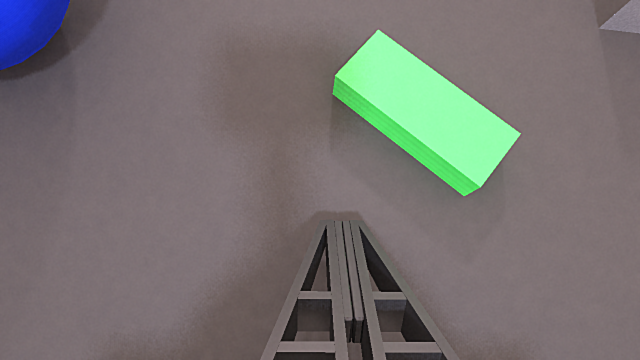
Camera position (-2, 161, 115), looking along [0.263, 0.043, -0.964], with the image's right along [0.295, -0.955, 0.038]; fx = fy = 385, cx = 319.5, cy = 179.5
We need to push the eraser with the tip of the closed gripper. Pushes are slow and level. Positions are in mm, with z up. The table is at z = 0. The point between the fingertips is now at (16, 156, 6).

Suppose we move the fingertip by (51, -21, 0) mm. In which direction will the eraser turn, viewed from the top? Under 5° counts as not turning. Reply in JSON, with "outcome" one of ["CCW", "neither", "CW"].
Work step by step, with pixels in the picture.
The push goes from (341, 231) to (449, 97).
In the picture, it goes mostly up.
The center of mass is at (421, 112).
The push's line passes right of the center of mass.
Pushing up, right of the center of mass, turns it counterclockwise.
Answer: {"outcome": "CCW"}
